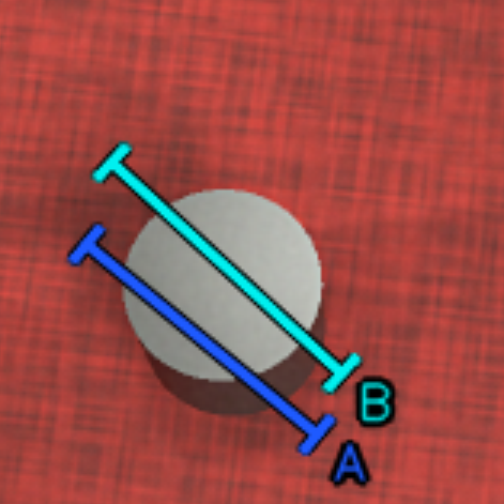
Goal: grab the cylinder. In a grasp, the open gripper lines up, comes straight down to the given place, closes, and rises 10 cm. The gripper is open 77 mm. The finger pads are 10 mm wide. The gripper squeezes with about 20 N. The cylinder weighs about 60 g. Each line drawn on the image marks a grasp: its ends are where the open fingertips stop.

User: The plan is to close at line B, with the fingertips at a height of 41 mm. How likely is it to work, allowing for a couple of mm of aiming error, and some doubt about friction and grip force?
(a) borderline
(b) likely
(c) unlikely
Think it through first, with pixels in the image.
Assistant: Open fingertips: [111, 162] and [341, 373]
Way in: clear.
Between the pads: nothing. They close 5 mm short of it.
Answer: c
